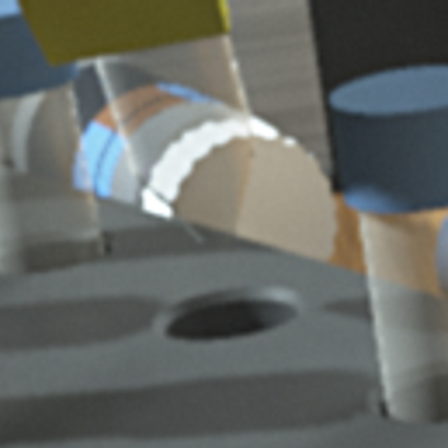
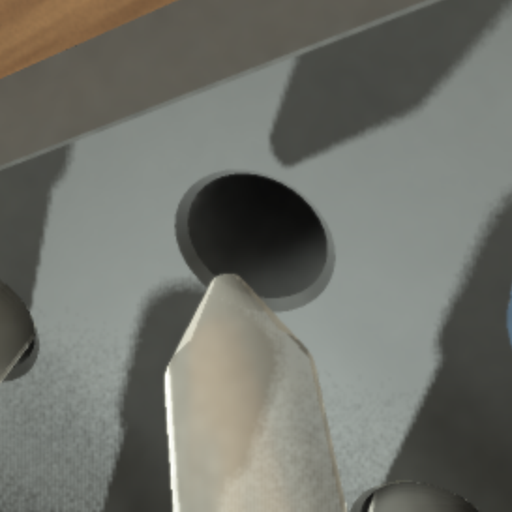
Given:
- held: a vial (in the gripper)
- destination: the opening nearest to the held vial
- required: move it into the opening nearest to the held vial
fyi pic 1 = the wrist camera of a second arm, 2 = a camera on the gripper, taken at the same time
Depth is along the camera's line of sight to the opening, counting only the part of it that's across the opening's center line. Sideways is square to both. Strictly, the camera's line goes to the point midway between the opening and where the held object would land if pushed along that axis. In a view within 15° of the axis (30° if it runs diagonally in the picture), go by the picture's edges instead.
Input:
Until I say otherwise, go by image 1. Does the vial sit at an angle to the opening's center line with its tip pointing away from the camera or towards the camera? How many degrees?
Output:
24° away

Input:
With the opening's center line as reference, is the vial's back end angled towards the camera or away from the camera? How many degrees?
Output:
24° towards

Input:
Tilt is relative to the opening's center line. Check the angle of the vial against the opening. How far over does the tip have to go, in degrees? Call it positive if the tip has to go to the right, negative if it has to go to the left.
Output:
-5°

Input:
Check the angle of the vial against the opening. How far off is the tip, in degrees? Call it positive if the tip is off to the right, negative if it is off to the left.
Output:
+5°
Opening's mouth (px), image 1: [229, 313]
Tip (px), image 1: [219, 239]
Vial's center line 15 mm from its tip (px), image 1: [187, 132]
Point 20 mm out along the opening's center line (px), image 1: [198, 138]
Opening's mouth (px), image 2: [253, 242]
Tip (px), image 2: [227, 286]
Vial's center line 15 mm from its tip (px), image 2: [243, 401]
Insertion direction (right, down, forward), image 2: [0.39, -0.42, 0.82]
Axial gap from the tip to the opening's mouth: 8.6 mm
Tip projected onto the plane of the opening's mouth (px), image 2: [253, 240]
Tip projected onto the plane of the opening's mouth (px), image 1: [232, 312]
